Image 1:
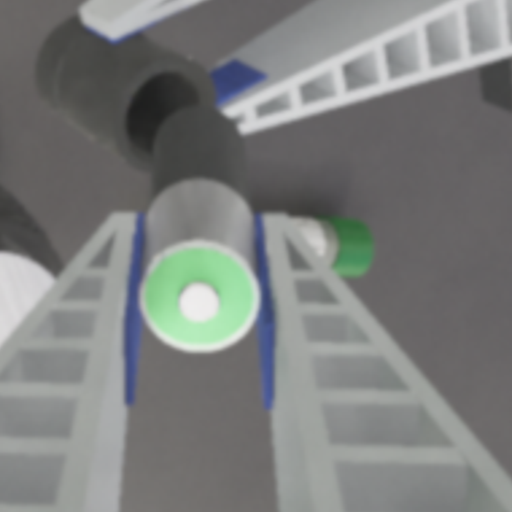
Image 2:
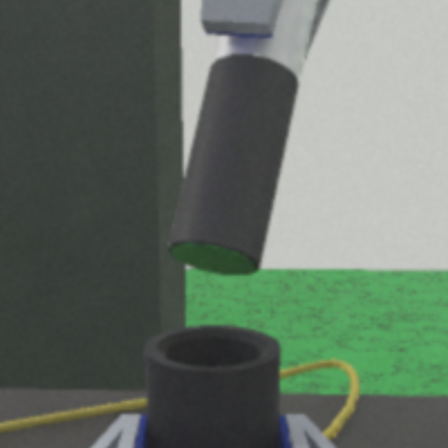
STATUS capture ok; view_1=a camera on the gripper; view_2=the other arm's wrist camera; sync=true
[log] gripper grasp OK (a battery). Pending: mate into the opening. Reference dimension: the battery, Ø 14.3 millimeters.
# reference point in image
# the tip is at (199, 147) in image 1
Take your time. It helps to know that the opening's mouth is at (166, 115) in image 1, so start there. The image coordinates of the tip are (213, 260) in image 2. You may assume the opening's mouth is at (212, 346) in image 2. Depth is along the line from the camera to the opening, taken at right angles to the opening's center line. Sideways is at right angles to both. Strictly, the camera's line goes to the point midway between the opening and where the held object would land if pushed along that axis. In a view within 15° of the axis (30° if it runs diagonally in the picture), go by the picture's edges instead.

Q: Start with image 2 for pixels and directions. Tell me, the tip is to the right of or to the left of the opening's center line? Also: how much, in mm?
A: 0.2 mm right
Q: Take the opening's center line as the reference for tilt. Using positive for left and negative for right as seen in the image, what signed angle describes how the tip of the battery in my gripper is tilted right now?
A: 12°
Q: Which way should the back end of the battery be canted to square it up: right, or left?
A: It should be canted left.
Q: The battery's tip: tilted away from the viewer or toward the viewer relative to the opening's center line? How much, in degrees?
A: 33 degrees toward
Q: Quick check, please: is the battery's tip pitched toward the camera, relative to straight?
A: Yes
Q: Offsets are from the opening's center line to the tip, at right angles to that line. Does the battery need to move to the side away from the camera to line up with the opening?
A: No
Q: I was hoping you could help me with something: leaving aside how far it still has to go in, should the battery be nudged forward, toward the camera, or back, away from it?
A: forward
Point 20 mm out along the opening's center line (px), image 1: (237, 157)
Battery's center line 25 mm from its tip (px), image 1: (199, 211)
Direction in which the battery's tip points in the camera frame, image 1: [0.07, -0.32, 0.95]
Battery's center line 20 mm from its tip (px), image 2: (240, 140)
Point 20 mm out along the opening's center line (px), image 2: (211, 217)
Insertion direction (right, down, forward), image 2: [0.02, 0.94, 0.33]
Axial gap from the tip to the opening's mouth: 12.9 mm
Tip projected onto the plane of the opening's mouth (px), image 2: (213, 341)
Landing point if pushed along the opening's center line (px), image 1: (155, 120)
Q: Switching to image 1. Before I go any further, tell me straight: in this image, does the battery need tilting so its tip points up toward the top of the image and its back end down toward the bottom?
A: No
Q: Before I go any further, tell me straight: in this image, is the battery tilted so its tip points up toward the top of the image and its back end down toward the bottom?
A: Yes
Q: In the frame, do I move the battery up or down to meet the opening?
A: up
